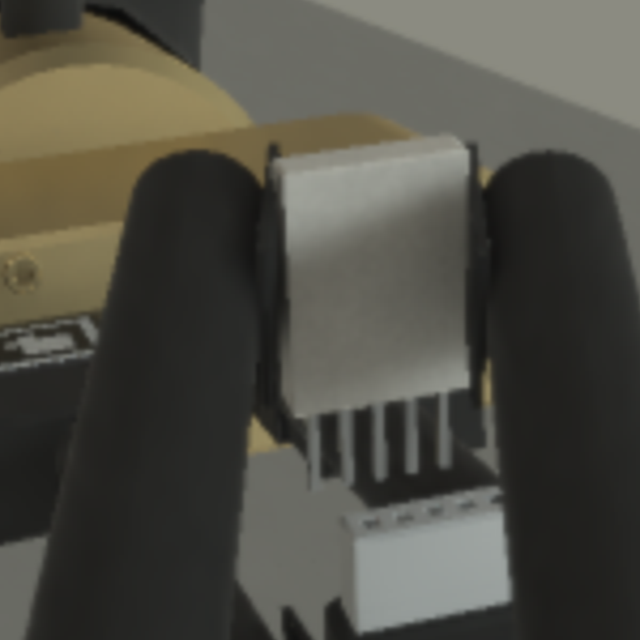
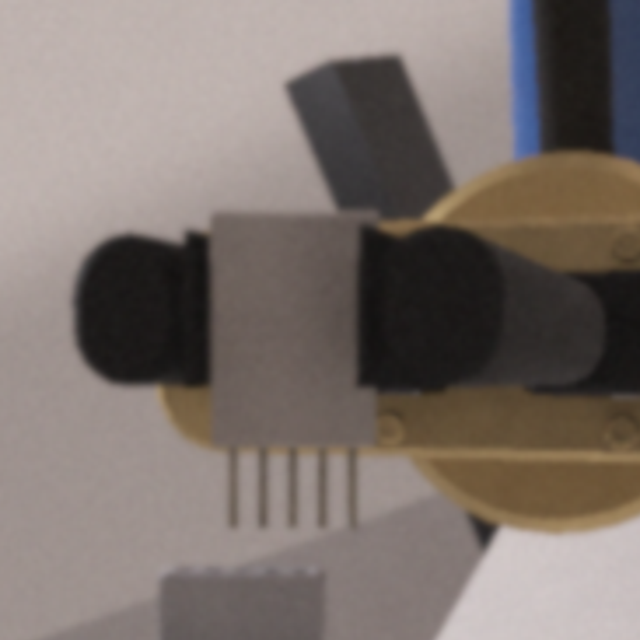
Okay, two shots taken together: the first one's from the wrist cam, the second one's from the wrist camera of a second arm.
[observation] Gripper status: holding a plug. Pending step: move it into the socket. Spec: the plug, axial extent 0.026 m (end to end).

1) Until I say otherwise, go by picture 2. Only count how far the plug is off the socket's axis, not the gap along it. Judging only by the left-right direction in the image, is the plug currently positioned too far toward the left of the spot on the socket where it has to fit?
No
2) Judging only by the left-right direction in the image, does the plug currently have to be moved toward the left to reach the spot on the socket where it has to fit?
Yes
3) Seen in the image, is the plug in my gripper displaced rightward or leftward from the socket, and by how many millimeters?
Rightward, 4 mm
